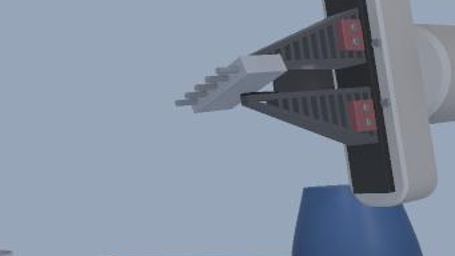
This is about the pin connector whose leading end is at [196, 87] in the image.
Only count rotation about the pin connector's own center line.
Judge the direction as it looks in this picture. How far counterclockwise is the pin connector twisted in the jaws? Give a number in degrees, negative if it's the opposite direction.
18
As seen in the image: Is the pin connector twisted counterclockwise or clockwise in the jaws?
counterclockwise
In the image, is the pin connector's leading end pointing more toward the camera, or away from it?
toward
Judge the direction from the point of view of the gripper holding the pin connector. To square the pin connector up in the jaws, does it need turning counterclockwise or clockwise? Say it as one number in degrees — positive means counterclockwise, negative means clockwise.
18
